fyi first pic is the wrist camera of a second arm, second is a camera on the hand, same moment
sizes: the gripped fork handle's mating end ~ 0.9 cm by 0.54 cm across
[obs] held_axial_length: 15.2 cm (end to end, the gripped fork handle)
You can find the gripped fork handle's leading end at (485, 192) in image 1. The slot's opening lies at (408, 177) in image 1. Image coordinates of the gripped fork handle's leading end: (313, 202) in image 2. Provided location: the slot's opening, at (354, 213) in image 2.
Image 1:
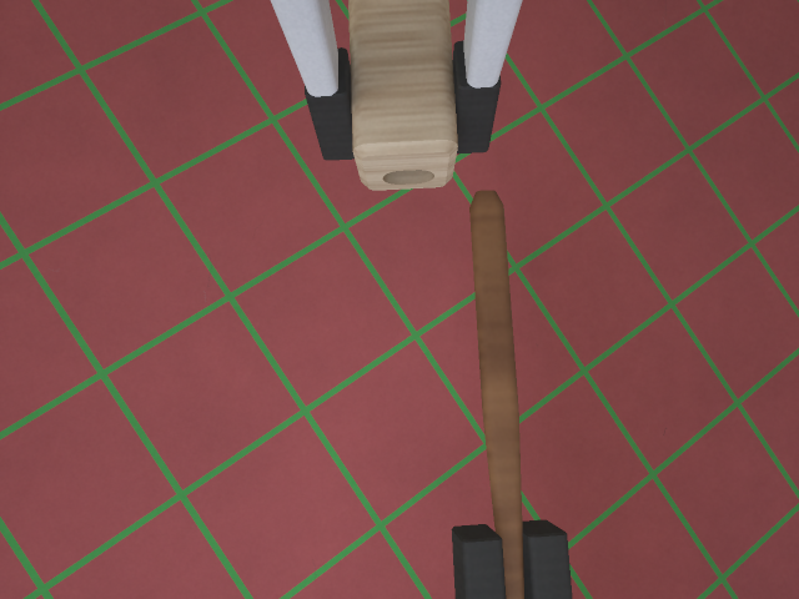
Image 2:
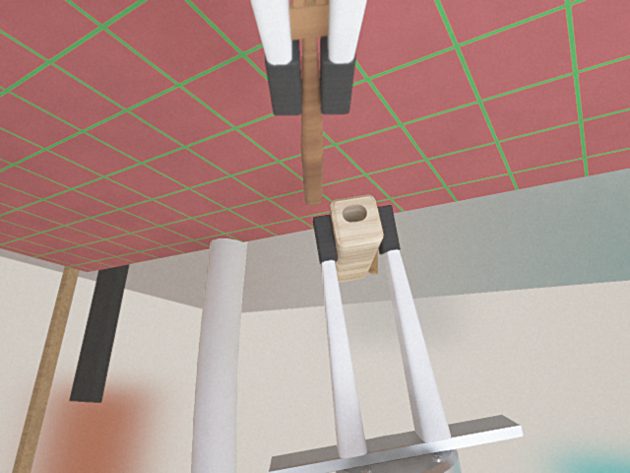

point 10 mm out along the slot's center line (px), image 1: (410, 216)
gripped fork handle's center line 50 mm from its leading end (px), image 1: (498, 383)
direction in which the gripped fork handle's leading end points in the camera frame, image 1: [-0.04, -0.99, 0.15]
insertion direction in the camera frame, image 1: [-0.04, -0.99, 0.15]
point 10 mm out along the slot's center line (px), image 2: (356, 205)
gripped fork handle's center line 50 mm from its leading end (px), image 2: (312, 154)
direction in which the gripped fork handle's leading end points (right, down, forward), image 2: [0.01, 0.33, 0.95]
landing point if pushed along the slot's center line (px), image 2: (313, 204)
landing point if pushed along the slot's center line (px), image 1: (485, 185)
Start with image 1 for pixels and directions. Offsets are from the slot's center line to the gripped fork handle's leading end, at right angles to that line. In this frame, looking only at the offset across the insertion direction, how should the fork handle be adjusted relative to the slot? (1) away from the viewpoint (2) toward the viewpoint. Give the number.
2
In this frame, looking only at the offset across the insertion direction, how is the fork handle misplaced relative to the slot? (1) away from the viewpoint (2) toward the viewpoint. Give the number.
1
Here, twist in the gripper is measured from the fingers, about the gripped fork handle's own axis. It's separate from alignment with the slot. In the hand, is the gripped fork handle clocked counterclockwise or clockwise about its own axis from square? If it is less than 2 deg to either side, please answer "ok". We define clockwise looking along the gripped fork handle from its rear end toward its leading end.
counterclockwise
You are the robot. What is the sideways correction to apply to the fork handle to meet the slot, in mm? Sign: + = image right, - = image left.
-19 mm
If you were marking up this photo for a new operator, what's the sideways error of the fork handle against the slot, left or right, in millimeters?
Right, 19 mm
